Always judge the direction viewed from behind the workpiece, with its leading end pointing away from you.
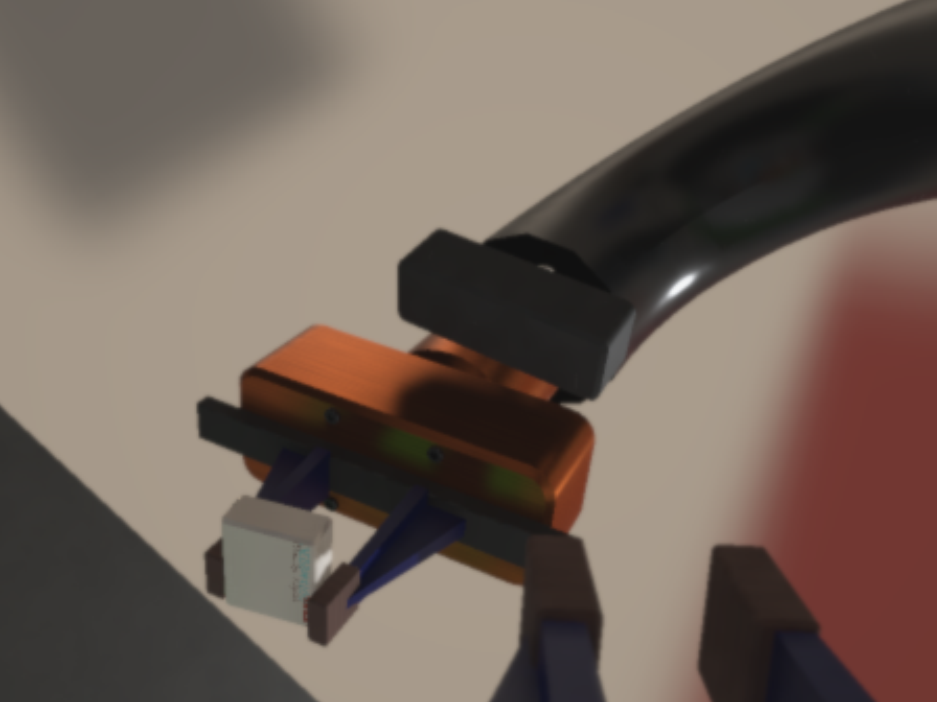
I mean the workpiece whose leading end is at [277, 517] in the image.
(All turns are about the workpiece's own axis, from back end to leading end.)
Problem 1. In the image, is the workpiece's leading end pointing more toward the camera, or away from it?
toward
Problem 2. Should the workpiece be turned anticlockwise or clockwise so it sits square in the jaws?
anticlockwise
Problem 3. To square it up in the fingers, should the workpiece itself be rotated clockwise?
no
